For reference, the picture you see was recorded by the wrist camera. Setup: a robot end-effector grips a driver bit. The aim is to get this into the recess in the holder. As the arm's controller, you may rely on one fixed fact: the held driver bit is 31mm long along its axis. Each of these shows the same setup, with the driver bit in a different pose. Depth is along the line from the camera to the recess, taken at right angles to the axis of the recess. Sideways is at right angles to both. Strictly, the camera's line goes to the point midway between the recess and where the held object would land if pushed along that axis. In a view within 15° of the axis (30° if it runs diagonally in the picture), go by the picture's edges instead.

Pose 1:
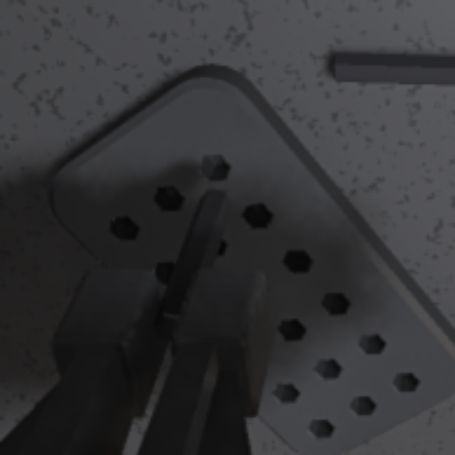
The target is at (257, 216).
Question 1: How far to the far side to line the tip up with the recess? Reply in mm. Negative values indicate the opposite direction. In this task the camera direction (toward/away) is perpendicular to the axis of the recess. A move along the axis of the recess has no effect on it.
+9.4

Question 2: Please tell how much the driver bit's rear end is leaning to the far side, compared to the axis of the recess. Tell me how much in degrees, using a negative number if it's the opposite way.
+3

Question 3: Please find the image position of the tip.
(216, 200)

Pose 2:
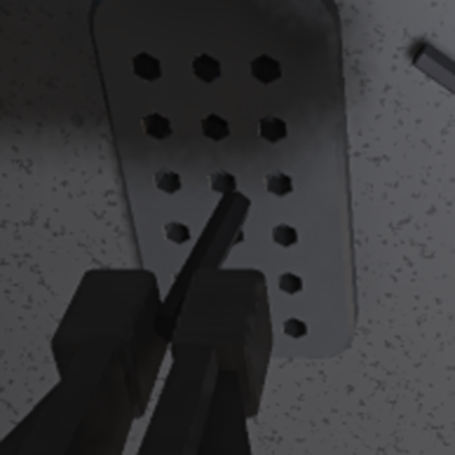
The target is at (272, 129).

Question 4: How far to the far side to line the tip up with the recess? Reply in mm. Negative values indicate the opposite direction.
+1.5

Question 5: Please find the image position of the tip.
(236, 202)

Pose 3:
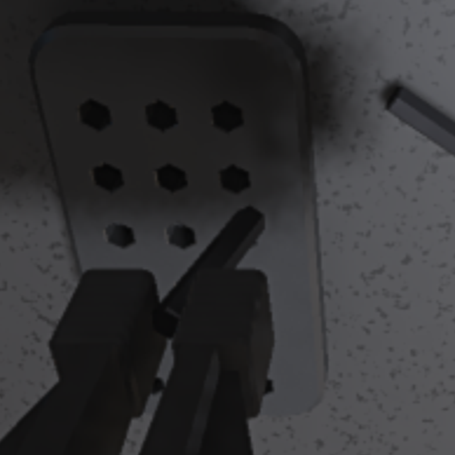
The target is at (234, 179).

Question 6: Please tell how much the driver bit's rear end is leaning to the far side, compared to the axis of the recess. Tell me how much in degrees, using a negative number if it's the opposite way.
-2

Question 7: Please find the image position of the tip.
(251, 219)

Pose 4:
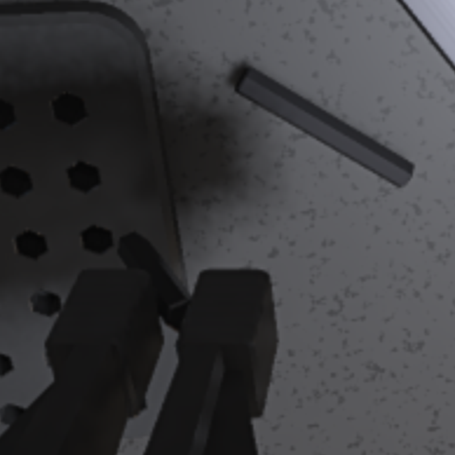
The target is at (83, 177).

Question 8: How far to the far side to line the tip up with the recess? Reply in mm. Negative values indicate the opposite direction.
-4.6

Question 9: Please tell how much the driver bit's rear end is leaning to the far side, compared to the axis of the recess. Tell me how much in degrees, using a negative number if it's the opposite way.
-15

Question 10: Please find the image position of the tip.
(132, 246)

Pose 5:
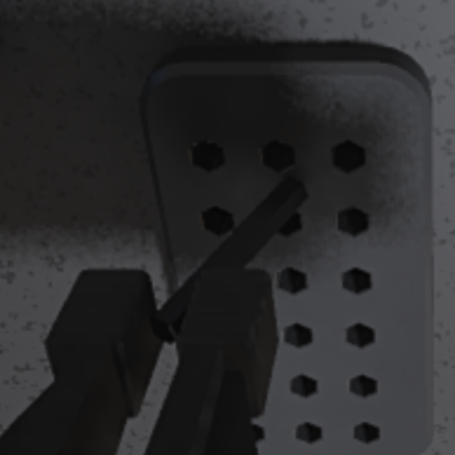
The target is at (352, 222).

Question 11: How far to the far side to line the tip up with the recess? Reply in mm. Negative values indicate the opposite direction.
+4.5

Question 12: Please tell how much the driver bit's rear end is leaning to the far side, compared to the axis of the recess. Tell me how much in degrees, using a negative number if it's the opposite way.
+16

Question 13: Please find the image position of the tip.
(295, 188)

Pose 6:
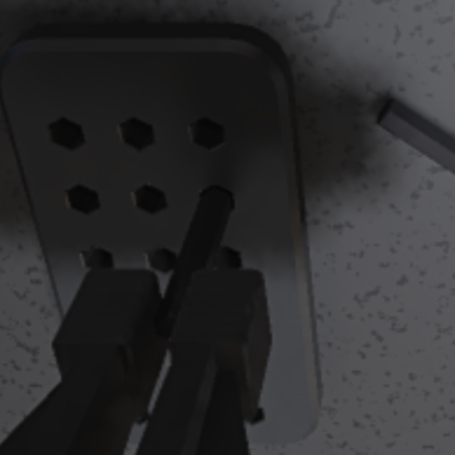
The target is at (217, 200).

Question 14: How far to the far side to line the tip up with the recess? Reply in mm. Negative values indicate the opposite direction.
0.0

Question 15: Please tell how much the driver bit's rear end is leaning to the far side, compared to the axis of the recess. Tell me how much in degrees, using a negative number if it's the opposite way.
0

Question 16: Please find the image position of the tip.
(217, 200)

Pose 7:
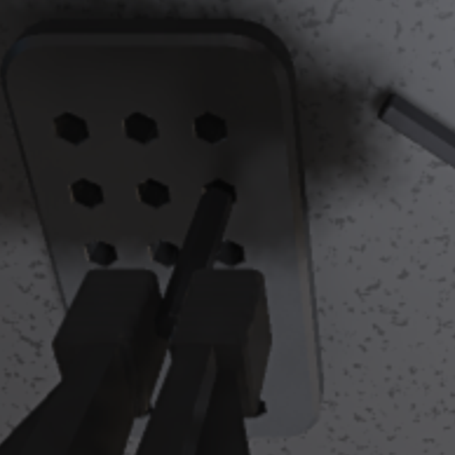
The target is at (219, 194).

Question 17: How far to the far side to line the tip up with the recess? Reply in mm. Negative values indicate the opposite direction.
+0.1

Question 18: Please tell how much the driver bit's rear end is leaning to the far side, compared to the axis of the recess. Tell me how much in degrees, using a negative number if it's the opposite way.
0

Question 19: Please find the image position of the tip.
(217, 200)

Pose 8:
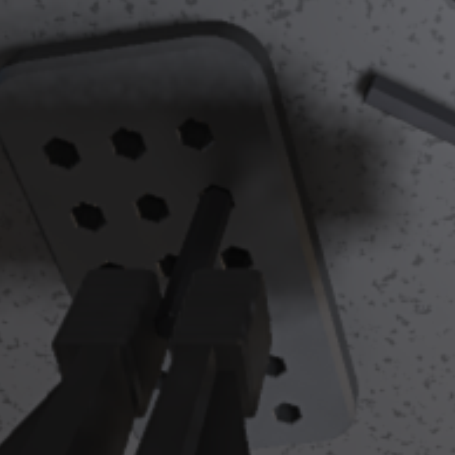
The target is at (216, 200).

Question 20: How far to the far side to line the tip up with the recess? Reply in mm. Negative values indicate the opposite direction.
+0.1

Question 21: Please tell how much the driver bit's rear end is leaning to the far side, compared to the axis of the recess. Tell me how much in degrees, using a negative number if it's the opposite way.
0

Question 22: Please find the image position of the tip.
(217, 200)
